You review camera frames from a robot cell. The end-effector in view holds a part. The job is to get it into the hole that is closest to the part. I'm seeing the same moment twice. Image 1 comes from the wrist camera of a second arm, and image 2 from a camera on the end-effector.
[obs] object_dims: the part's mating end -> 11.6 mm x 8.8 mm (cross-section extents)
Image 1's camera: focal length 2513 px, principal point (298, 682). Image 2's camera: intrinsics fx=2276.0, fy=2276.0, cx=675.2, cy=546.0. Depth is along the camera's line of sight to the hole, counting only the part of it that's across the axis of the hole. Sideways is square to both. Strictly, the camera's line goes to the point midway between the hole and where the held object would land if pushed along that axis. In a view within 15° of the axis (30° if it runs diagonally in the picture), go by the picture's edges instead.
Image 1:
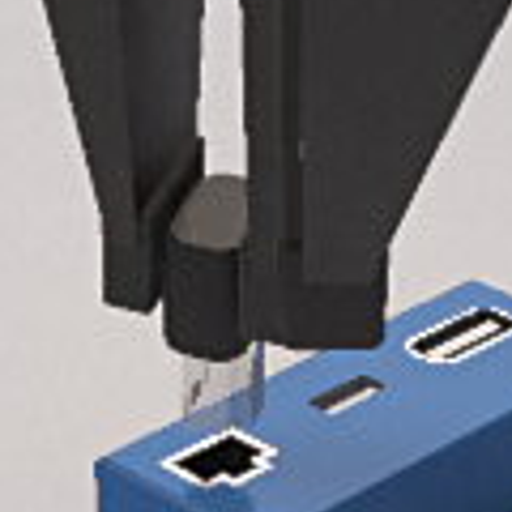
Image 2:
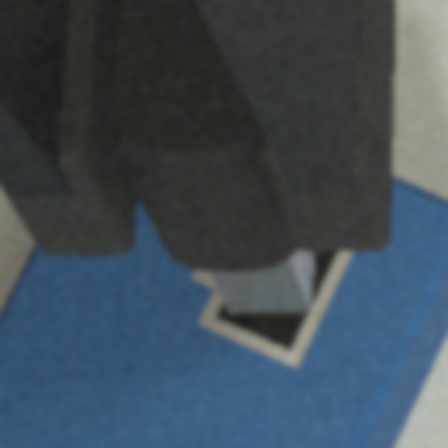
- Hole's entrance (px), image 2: (283, 271)
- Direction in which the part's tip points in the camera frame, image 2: [0.01, 0.30, 0.95]
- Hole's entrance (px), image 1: (218, 457)
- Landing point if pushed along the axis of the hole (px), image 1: (218, 458)
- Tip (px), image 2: (273, 247)
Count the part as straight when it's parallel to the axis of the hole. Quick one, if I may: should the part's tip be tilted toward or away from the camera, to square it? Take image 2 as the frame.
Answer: Away
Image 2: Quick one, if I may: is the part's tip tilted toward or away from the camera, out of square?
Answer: Toward
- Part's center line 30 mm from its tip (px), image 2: (196, 60)
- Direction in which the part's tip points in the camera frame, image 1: [-0.03, 0.70, 0.71]
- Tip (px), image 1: (218, 409)
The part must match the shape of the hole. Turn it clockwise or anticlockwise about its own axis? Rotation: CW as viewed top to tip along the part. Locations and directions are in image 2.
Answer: Clockwise
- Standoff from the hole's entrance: 7 mm
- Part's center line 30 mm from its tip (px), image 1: (221, 225)
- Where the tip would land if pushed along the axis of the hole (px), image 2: (284, 271)
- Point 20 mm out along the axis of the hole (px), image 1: (221, 326)
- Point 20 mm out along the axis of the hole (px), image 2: (252, 204)
